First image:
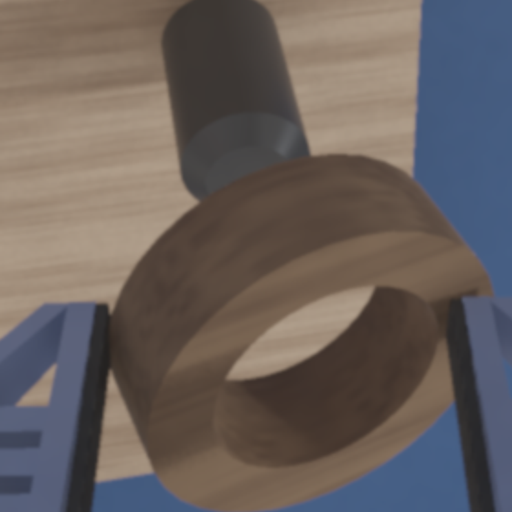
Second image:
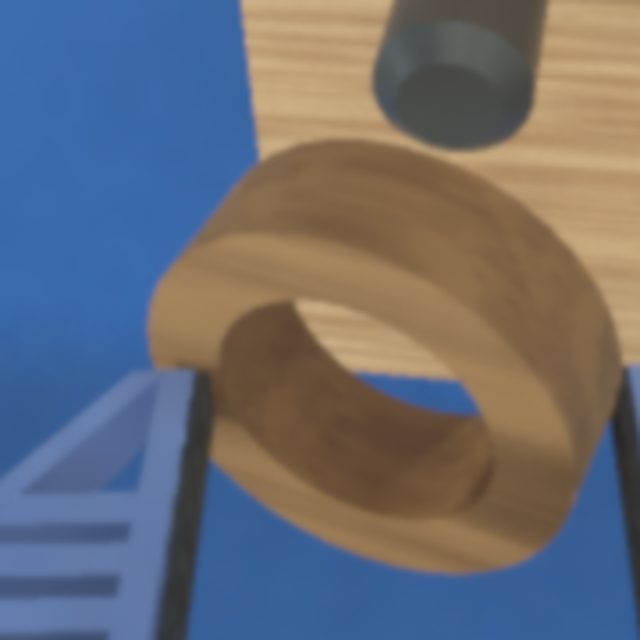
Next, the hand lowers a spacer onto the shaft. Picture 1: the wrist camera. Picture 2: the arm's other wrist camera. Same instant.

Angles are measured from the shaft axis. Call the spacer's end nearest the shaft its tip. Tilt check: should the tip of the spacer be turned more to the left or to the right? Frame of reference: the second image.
left

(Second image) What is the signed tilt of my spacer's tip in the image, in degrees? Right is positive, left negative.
15°

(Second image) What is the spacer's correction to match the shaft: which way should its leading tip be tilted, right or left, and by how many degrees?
Left, 15 degrees

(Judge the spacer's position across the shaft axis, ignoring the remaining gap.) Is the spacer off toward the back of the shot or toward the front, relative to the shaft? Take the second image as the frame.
Toward the back

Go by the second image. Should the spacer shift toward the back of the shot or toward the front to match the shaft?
Toward the front

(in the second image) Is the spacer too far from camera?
Yes

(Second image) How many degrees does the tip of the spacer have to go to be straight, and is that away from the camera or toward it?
3°, away from the camera

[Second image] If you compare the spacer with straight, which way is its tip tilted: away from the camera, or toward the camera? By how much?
Toward the camera, 3 degrees
